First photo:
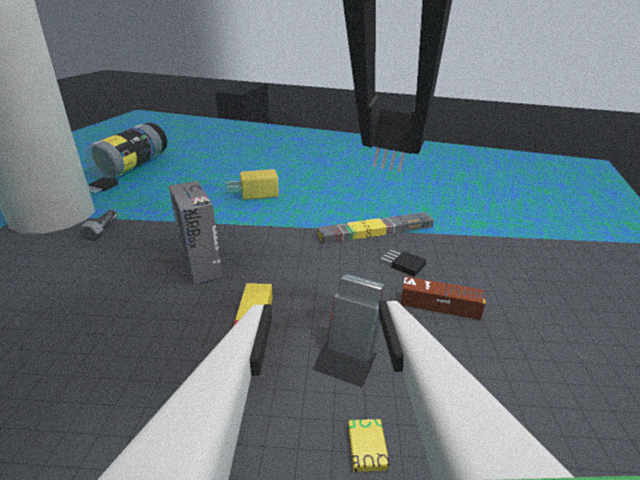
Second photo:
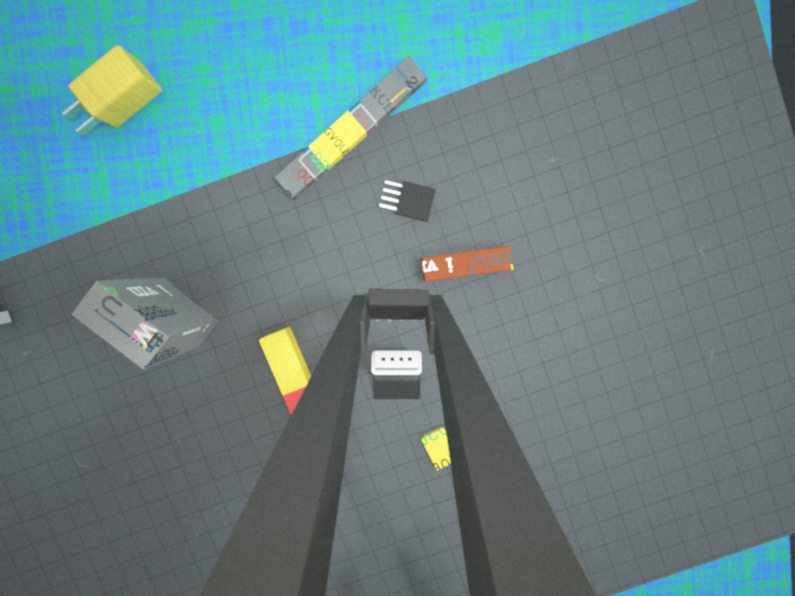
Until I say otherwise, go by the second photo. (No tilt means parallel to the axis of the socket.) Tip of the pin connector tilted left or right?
Left
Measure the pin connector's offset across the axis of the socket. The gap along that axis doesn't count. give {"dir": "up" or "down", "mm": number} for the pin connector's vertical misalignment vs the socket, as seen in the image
{"dir": "up", "mm": 7.2}
